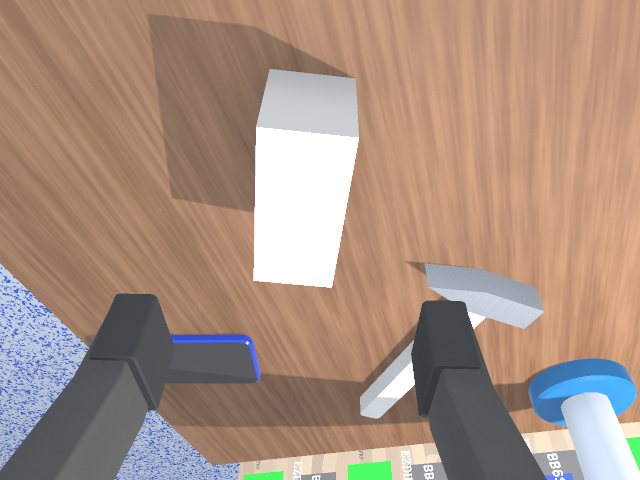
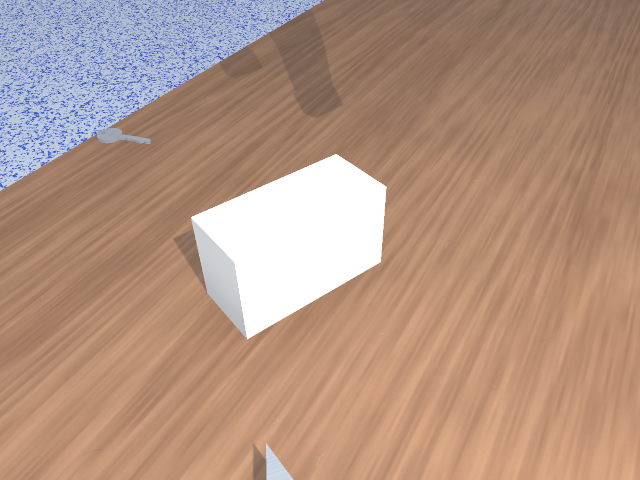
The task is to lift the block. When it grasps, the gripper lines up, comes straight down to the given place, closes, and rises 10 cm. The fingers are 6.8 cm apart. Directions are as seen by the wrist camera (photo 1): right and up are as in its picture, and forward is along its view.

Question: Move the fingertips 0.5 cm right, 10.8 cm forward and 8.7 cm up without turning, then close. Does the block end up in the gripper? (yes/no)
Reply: yes

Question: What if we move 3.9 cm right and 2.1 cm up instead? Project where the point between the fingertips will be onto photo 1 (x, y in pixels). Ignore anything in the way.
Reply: (435, 247)

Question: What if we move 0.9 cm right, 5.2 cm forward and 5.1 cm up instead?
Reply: (323, 167)

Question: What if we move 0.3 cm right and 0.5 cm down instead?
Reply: (303, 343)

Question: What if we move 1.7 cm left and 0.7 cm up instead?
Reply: (229, 301)

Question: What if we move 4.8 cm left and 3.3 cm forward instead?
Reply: (156, 309)

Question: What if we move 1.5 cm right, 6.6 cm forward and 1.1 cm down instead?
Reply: (336, 324)

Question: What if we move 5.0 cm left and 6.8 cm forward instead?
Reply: (178, 297)
